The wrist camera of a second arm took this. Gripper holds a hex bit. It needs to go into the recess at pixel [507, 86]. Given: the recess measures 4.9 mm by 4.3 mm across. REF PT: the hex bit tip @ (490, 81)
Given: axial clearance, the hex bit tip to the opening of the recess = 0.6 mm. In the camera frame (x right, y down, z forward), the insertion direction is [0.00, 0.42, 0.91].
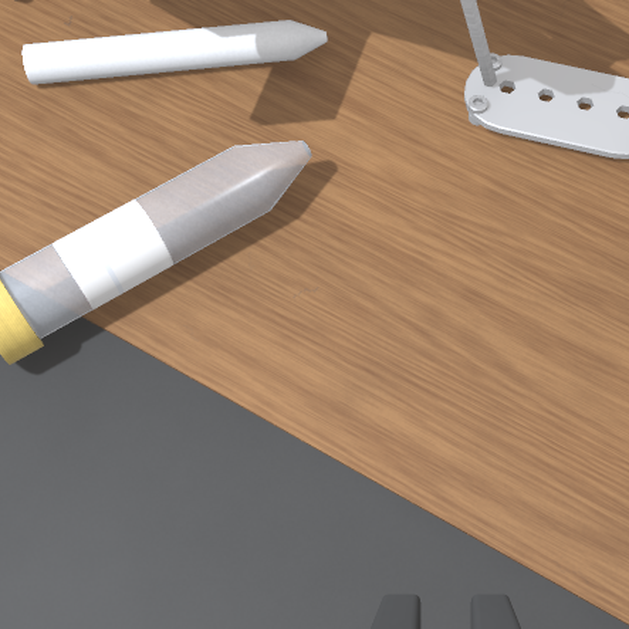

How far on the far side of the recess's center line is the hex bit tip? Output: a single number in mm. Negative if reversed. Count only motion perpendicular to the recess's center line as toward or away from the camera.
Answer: 1
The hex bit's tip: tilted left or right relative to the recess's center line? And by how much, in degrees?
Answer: Right, 9.8°
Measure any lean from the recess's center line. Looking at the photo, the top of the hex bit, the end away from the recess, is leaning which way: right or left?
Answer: left
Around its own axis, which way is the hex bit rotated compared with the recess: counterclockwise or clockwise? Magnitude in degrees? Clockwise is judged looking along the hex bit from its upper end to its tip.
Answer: Hard to tell from this view: probably between 20.0° clockwise and 9.0° counterclockwise. I'd look again from closer, or from another side.
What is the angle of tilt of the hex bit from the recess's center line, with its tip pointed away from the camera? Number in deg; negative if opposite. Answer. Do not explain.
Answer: 10.6
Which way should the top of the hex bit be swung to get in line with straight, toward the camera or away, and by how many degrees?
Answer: Away from the camera, 10.6°
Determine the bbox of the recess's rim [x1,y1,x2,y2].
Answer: [499, 80, 515, 93]
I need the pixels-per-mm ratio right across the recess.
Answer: 3.6
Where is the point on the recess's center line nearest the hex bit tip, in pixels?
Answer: (507, 85)
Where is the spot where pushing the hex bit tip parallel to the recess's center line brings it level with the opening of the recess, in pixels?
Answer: (490, 82)
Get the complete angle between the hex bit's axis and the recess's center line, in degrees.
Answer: 14.4°
